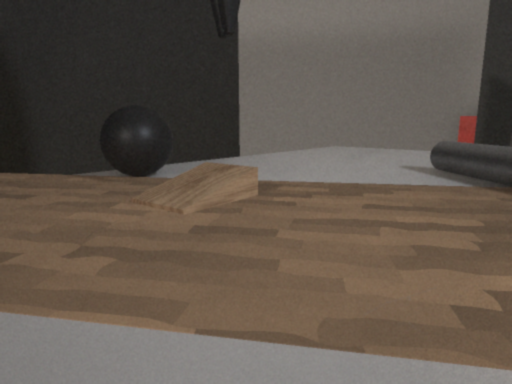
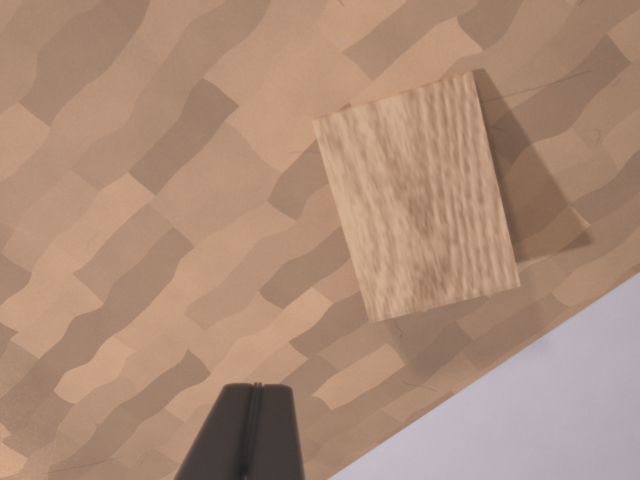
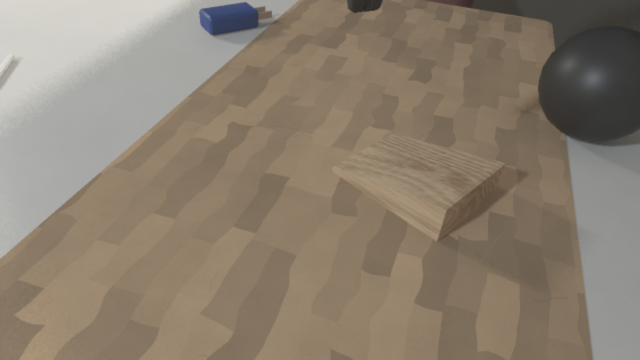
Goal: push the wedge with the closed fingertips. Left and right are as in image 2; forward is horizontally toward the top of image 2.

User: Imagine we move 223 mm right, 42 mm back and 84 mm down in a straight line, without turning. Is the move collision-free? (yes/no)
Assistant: no
